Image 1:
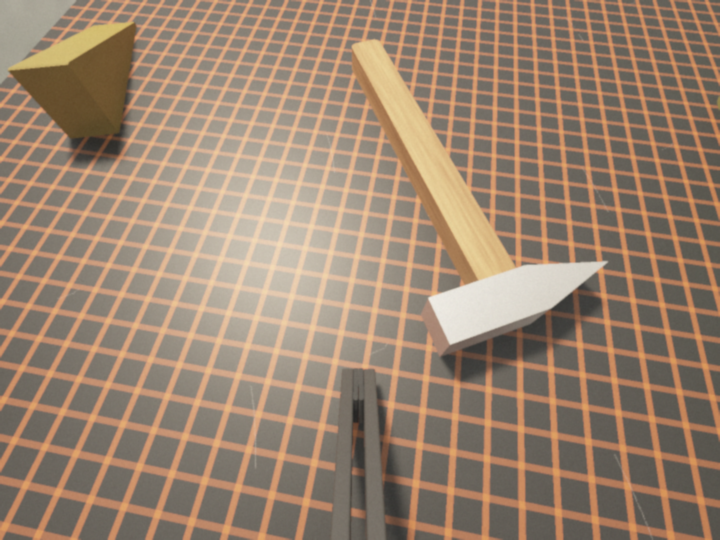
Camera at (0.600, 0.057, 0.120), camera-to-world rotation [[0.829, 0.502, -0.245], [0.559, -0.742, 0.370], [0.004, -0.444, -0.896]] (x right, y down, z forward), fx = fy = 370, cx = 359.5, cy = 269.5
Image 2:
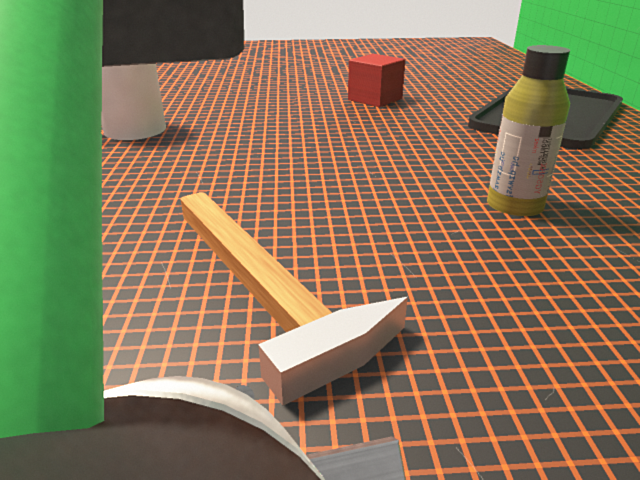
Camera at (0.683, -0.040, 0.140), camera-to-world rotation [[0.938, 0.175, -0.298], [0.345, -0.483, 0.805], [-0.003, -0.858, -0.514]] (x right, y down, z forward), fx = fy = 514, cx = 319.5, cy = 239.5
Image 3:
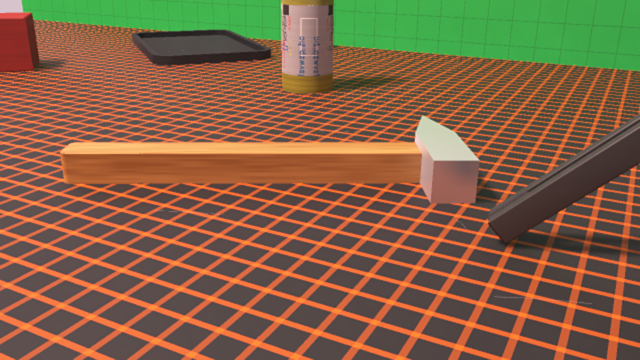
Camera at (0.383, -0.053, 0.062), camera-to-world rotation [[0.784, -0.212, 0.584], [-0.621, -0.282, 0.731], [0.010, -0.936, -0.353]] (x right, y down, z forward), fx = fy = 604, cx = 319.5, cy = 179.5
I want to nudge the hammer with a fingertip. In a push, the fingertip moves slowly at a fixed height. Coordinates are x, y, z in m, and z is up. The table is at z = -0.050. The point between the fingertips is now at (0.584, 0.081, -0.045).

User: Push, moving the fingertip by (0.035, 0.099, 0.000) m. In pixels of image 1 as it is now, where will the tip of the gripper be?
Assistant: (524, 251)

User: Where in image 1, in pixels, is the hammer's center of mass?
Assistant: (488, 280)

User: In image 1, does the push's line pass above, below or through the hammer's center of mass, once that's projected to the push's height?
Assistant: Through it

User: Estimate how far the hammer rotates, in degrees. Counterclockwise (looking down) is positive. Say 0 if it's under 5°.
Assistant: 0

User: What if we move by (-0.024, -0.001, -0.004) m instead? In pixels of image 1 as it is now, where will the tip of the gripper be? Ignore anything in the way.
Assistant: (313, 353)
